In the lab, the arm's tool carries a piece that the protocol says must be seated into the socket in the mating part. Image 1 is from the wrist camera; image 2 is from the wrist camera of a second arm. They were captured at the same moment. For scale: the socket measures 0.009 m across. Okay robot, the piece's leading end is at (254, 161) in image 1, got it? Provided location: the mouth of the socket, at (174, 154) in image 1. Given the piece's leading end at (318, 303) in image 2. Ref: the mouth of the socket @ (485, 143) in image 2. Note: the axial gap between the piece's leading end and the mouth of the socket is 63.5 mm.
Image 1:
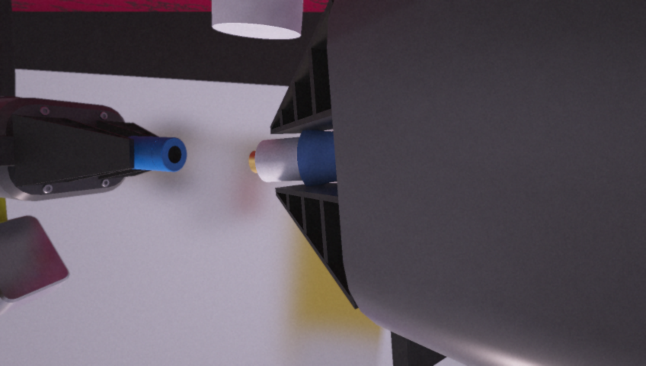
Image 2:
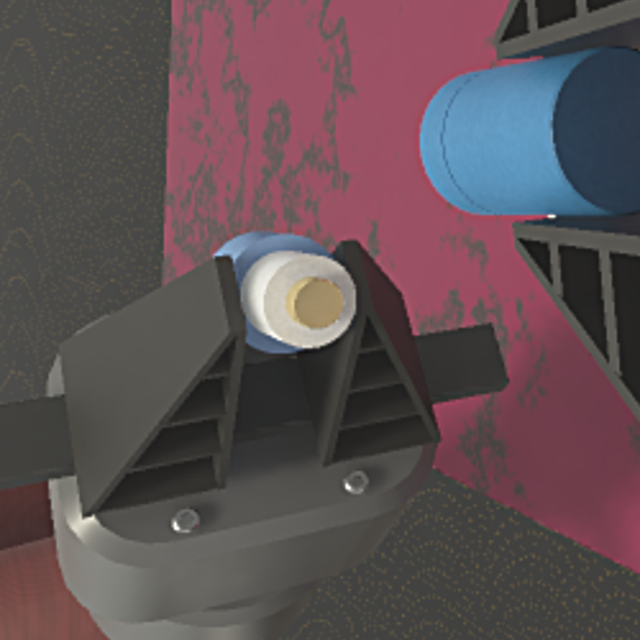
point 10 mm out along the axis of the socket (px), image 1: (190, 155)
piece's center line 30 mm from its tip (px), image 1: (328, 157)
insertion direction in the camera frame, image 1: [-0.92, -0.06, 0.39]
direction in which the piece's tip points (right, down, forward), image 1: [-0.92, 0.04, 0.40]
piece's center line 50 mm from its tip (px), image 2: (252, 284)
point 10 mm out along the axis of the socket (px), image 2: (448, 146)
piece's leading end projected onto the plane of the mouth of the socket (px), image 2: (506, 337)
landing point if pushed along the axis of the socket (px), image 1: (134, 155)

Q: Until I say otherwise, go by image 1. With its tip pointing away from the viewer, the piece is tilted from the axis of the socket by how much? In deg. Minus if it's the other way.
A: 0

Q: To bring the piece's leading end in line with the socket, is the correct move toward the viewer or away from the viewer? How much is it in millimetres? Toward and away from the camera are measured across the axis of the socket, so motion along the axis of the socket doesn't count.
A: away, 24 mm

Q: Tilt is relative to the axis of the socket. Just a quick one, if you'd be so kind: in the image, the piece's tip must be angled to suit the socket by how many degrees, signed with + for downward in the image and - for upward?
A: -6°

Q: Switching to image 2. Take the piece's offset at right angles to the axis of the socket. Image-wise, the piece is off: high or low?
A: Low

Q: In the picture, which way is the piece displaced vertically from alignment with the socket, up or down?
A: Down
